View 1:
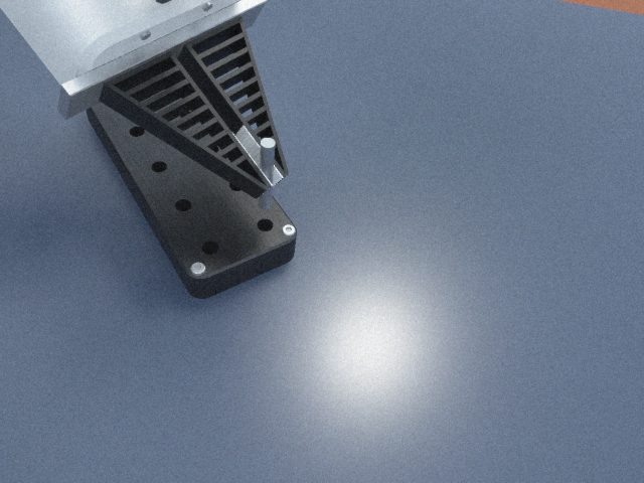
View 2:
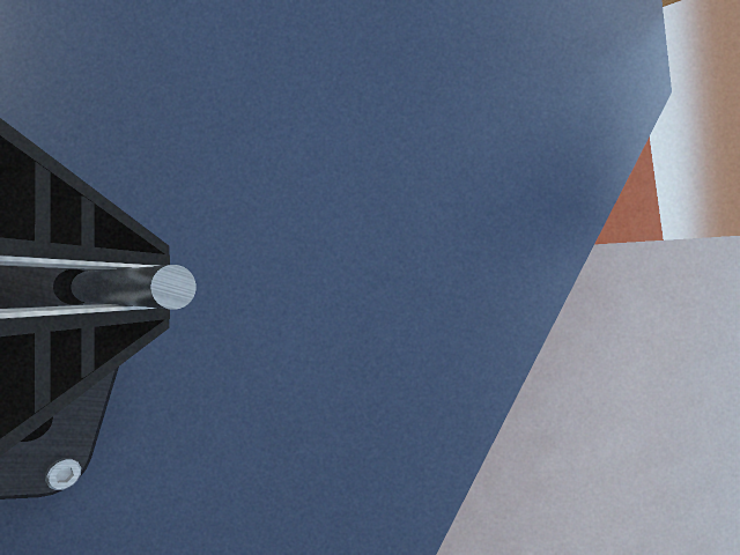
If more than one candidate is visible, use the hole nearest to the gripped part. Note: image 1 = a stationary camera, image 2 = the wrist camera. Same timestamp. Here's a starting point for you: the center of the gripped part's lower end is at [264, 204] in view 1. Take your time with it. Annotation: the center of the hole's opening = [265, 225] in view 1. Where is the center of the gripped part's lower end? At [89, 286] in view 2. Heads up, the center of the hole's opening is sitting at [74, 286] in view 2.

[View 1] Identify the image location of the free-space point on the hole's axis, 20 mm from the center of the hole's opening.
[266, 199]
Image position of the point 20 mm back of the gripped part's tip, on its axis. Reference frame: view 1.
[266, 176]
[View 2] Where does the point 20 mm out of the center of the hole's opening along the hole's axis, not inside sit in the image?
[101, 286]
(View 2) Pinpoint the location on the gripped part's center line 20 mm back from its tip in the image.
[122, 286]
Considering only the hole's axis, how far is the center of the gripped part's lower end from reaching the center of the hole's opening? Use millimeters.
15 mm
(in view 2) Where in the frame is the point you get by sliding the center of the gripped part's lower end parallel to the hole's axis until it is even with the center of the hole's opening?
[70, 286]
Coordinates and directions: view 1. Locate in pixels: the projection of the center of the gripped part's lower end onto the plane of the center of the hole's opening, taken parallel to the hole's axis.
[263, 224]
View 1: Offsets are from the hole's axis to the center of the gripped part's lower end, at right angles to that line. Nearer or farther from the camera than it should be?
farther
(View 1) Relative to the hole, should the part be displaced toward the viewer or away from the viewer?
Toward the viewer
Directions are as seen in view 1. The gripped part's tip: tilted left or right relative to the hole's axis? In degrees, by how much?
0.0 degrees
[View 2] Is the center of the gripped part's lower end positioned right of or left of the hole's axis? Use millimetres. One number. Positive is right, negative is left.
-1
